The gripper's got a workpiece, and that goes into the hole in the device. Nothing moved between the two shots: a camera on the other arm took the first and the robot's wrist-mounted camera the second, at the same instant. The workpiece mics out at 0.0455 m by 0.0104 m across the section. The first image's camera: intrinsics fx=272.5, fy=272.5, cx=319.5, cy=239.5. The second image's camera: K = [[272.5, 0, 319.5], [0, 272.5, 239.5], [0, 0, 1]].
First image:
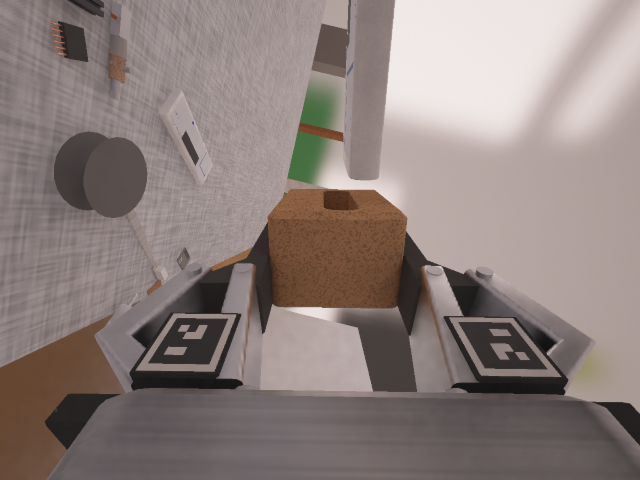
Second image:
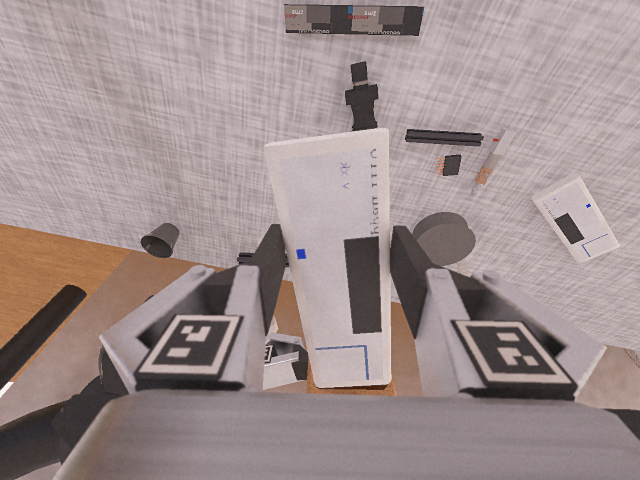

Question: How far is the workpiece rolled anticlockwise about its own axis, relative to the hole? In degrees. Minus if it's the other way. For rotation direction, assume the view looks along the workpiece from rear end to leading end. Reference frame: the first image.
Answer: -1

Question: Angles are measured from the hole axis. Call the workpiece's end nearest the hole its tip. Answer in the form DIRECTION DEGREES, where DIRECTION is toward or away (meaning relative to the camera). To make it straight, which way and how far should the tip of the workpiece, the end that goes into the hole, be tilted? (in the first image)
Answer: toward 7

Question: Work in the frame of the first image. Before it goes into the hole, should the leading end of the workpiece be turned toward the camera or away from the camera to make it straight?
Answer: toward
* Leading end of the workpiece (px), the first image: [358, 167]
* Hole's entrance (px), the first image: [338, 198]
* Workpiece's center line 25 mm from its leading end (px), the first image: [362, 97]
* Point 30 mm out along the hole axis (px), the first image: [340, 120]
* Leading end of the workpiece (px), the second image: [352, 378]
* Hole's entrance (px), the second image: [350, 380]
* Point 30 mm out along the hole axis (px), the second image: [353, 347]
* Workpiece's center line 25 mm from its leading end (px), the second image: [349, 349]
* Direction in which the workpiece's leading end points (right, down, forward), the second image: [0.13, 0.88, 0.46]
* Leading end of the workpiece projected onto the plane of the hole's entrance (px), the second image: [351, 391]
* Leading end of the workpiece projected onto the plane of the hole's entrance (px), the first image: [356, 198]

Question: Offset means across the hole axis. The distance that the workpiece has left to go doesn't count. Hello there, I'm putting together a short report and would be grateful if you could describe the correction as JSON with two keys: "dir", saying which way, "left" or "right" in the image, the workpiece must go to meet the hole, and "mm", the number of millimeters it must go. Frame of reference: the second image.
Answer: {"dir": "left", "mm": 1.1}

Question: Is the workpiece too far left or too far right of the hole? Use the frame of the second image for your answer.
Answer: right
